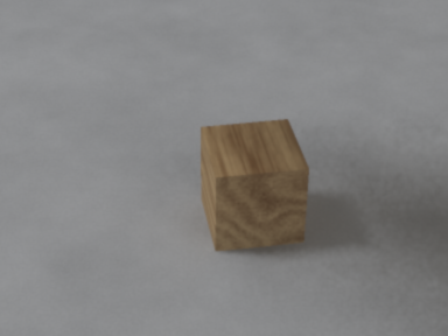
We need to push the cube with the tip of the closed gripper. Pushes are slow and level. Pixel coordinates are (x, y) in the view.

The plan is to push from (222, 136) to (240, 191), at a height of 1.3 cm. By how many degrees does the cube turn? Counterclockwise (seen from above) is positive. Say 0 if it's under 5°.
45
